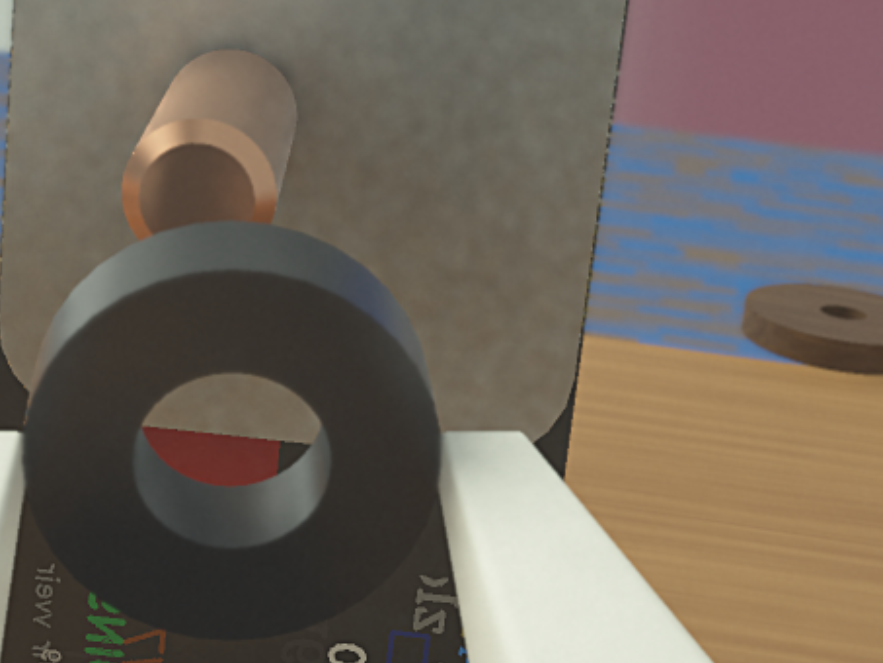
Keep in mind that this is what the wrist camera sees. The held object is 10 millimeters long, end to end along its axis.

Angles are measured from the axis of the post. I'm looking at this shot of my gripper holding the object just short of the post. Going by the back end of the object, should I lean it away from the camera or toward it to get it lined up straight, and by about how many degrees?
Toward the camera, 4.9°
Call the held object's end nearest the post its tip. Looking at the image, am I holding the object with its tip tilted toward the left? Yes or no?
Yes
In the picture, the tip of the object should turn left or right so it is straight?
right
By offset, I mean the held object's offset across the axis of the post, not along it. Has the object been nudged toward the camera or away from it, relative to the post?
Away from it
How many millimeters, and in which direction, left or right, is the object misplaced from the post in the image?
8.7 mm, right
